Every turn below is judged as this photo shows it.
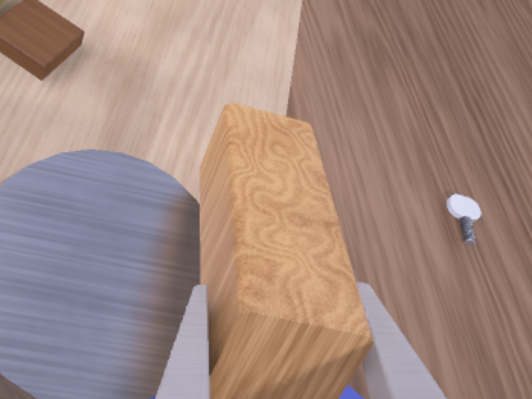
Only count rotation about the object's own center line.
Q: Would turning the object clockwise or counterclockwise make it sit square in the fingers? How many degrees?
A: counterclockwise, 18°
